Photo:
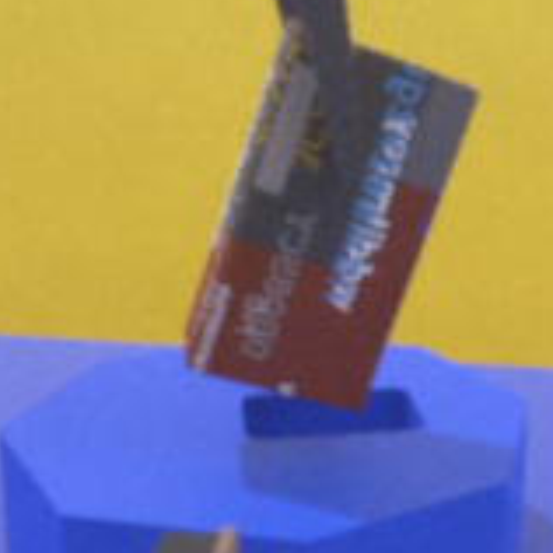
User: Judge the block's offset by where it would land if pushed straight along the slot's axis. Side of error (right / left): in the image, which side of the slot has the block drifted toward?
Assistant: Left
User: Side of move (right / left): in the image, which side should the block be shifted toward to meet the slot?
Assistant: Right
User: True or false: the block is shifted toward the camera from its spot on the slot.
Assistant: True
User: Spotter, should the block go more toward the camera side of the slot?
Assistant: No
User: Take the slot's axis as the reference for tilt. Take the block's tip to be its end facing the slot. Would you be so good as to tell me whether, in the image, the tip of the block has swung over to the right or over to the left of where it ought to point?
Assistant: It has swung 19° over to the left.
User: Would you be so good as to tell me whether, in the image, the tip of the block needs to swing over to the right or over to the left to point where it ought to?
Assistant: It needs to swing 19° over to the right.
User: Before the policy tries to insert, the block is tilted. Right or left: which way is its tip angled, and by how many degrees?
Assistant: Left, 19 degrees
